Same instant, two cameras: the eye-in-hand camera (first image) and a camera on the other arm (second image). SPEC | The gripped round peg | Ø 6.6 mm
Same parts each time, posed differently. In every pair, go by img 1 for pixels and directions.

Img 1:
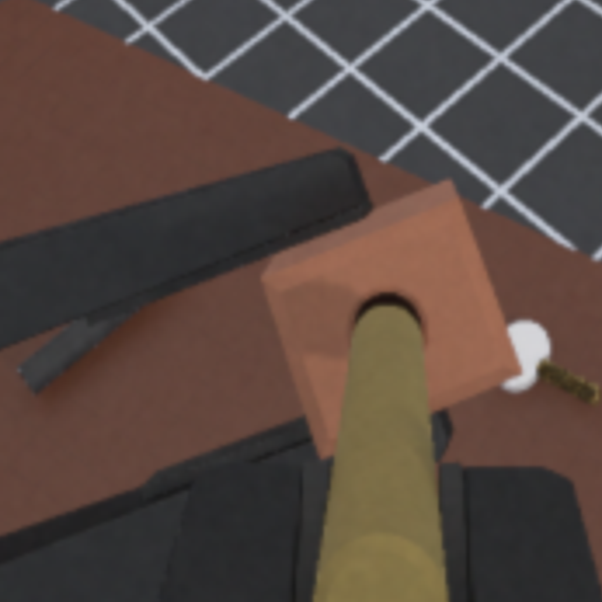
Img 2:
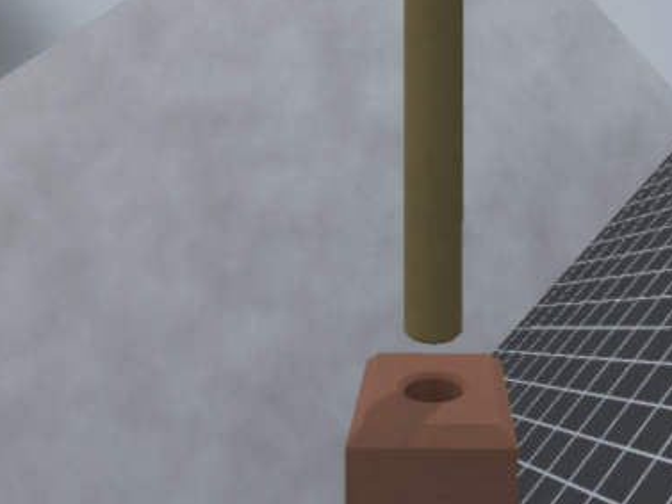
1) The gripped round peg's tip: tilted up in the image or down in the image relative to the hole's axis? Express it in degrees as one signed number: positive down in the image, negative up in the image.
0

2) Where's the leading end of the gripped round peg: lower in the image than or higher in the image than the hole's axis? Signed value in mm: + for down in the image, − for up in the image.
0.0

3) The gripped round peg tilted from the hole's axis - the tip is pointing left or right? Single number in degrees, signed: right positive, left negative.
0

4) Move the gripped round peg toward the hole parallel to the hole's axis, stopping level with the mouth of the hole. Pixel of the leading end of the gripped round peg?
(387, 330)

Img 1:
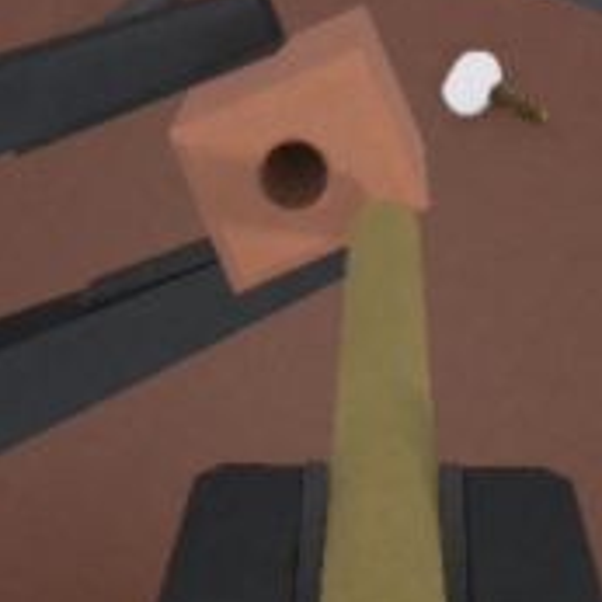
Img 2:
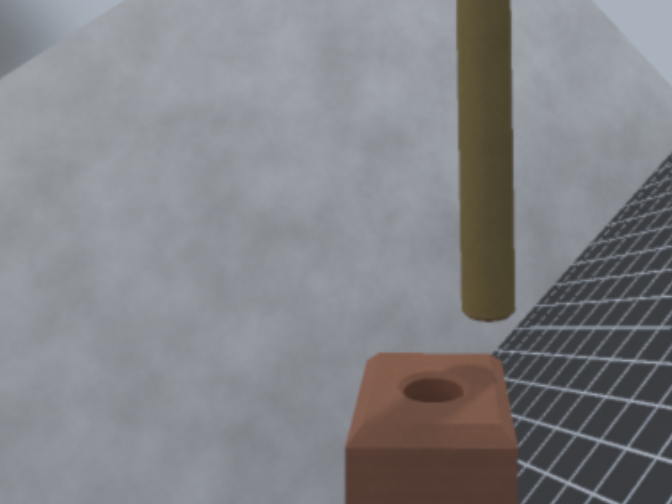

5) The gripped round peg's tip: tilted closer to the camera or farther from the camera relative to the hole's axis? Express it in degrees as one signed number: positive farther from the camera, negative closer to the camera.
+1

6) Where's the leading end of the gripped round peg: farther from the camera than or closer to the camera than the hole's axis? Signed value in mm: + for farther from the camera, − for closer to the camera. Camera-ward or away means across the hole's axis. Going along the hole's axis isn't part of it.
+2.5

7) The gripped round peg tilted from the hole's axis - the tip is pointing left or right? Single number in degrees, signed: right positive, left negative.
0

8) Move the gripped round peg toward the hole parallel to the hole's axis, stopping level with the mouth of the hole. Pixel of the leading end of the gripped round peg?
(384, 212)

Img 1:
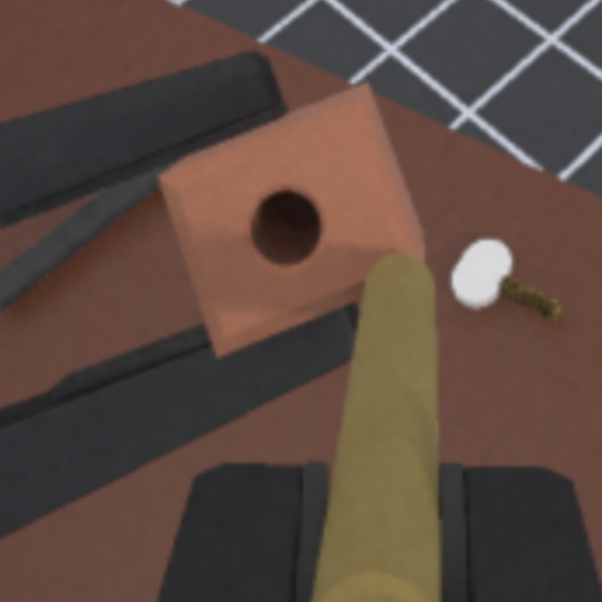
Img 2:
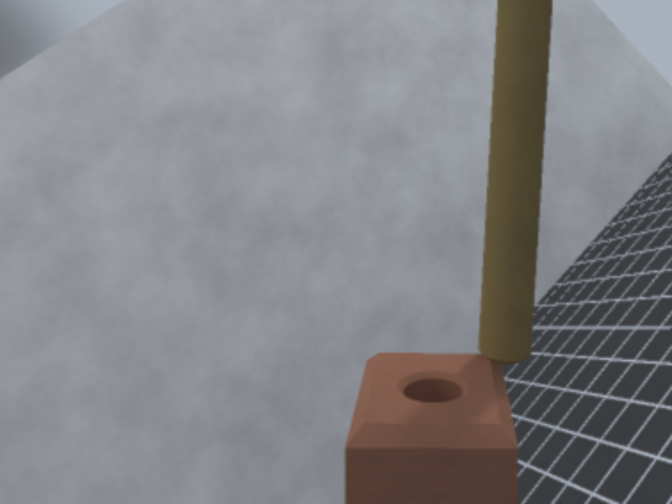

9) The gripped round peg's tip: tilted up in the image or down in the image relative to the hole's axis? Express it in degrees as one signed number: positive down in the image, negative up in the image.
-3

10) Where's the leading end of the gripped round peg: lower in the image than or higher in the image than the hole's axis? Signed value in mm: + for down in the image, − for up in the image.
+5.2

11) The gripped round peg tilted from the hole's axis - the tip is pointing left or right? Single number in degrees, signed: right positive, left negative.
+1

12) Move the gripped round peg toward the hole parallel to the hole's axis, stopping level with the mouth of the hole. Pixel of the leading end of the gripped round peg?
(399, 287)

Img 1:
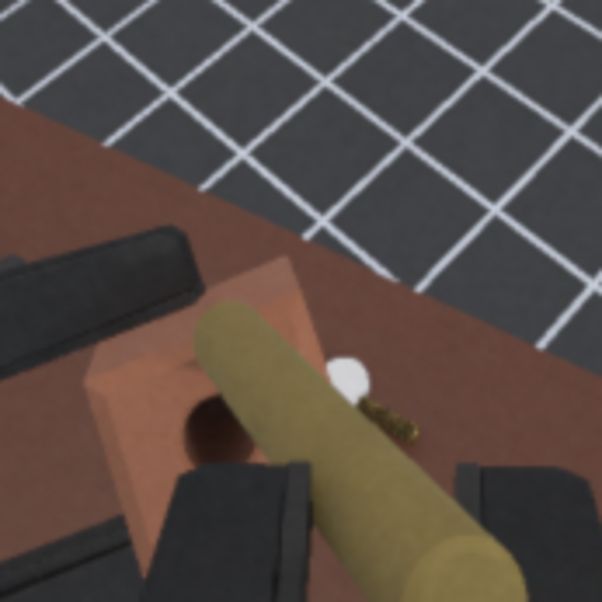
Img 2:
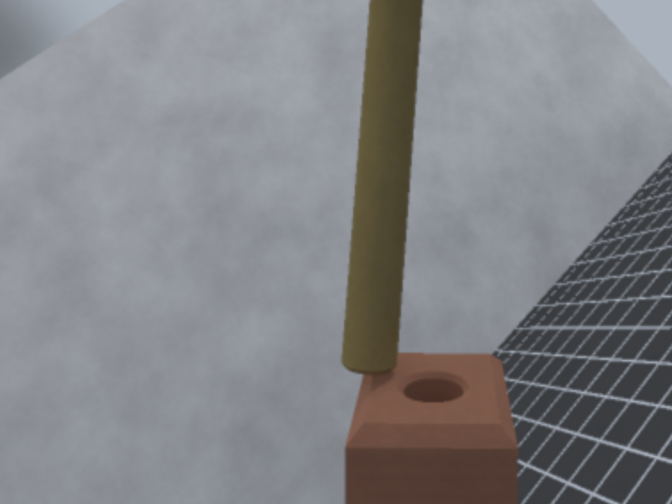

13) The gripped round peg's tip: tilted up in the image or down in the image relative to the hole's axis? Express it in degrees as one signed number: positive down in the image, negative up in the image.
0

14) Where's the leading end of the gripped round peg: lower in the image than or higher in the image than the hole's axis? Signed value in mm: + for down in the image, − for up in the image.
-8.3

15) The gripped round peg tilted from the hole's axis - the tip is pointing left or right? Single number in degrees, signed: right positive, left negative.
-9

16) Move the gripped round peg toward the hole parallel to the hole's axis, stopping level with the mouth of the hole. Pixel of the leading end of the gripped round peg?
(227, 336)

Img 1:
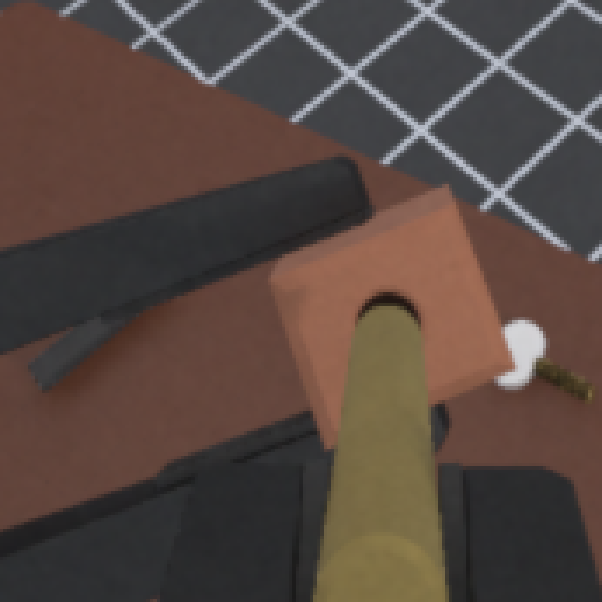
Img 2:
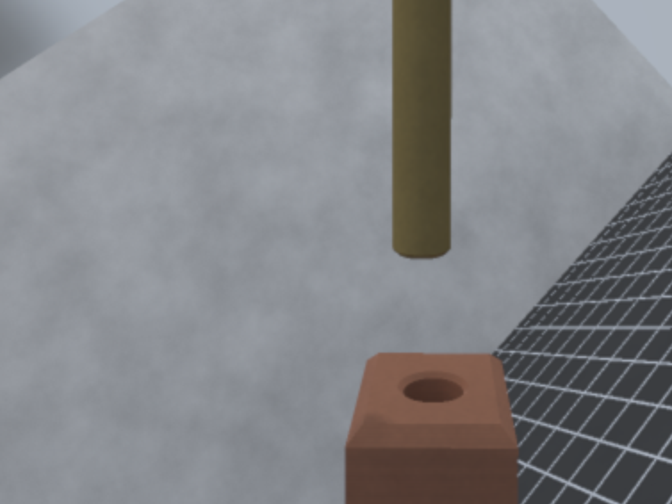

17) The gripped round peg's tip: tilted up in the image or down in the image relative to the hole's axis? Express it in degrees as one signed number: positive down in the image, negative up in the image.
0

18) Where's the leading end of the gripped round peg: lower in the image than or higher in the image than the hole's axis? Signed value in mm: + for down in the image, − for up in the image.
-1.4

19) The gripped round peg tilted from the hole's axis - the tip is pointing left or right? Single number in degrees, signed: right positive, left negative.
0

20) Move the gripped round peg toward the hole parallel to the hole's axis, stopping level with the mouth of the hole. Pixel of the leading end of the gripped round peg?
(387, 314)

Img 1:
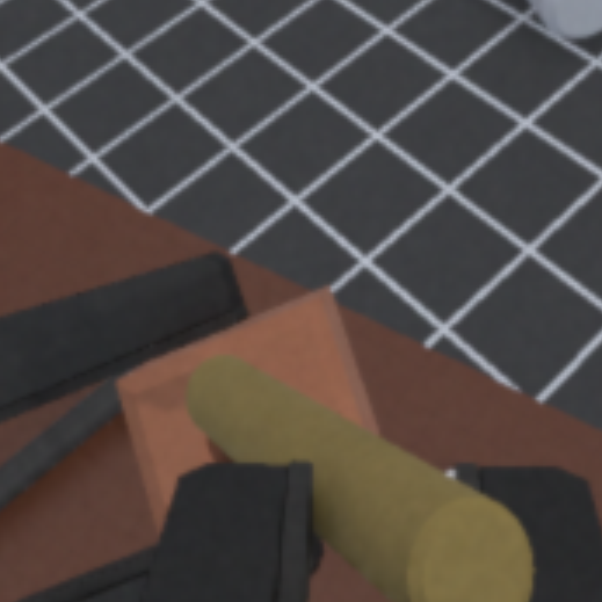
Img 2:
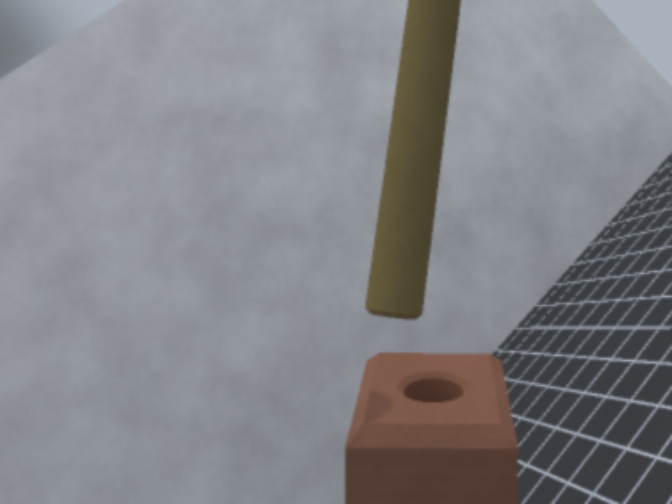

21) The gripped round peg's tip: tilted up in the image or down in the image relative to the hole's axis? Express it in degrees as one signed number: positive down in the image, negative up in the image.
-1

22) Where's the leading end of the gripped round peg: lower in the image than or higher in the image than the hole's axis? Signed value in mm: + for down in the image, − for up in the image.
-4.4

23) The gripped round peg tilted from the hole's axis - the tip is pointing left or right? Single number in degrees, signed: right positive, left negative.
-17

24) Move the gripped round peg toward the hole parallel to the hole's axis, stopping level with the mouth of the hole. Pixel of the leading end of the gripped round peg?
(229, 384)
